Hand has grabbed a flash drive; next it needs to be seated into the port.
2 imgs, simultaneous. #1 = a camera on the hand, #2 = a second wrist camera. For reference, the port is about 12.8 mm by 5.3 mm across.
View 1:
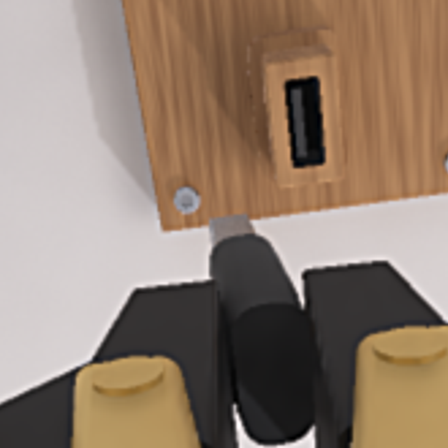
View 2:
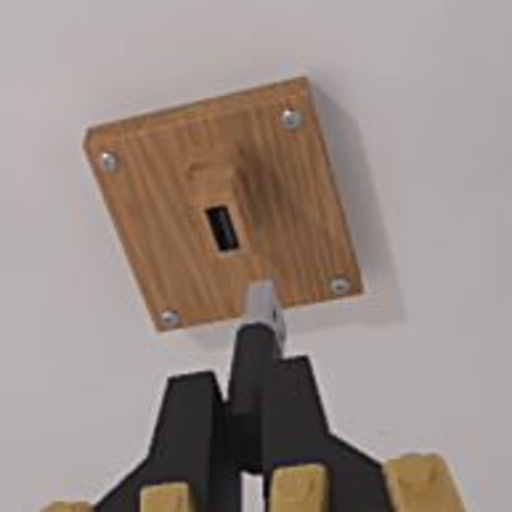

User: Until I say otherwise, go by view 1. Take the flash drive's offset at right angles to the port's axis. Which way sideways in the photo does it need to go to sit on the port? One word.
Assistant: right
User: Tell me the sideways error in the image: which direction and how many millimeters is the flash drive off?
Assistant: Left, 11 mm
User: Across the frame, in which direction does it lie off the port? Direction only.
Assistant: left
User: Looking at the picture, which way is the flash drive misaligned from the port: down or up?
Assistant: Down
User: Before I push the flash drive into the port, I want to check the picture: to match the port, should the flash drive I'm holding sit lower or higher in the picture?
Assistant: higher
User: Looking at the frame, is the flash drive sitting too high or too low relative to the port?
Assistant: Too low
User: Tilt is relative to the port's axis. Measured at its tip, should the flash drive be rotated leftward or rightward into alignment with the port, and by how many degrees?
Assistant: Rightward, 6°
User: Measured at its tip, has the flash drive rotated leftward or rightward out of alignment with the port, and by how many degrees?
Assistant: Leftward, 6°
